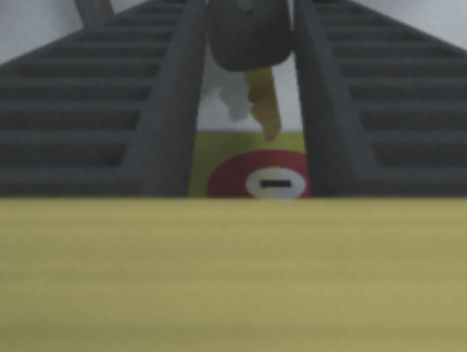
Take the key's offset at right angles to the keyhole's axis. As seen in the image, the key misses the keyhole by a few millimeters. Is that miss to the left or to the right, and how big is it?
To the left, 1.4 mm
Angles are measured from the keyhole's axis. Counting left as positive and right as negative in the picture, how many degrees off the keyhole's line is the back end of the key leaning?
9.8°
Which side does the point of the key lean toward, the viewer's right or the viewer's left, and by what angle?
The viewer's right, 9.8°
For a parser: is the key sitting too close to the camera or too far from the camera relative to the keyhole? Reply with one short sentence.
It is too far from the camera.
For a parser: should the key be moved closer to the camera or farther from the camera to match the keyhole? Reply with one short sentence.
It should be moved closer to the camera.
